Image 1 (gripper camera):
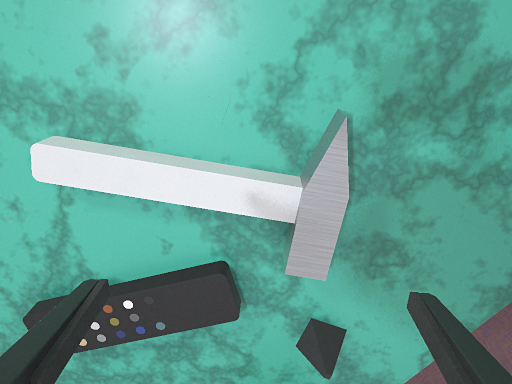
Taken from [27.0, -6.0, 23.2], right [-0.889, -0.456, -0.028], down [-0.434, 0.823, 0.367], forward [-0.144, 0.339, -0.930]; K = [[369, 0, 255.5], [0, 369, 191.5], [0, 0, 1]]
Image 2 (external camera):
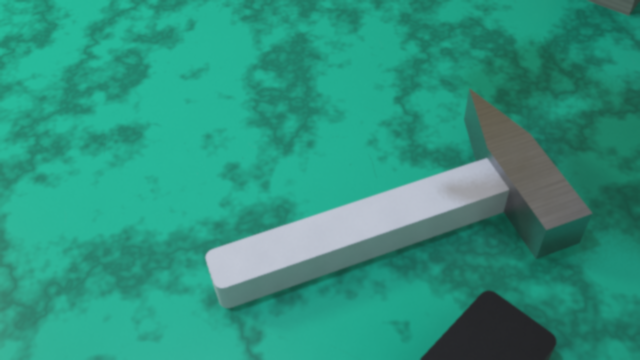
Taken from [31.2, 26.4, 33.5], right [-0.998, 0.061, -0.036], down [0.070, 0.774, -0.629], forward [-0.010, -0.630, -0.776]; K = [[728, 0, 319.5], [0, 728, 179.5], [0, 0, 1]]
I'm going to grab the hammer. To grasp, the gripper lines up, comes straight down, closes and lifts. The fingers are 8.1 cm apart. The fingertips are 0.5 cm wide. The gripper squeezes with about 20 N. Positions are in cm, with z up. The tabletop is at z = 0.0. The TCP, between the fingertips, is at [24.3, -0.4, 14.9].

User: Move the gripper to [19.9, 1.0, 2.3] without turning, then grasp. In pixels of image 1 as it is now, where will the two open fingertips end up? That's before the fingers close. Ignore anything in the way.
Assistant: [250, 209] and [381, 214]

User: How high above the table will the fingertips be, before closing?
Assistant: 2.3 cm

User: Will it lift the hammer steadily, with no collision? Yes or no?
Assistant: Yes

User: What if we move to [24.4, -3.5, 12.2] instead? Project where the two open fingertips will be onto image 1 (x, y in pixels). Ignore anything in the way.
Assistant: [173, 160] and [434, 170]
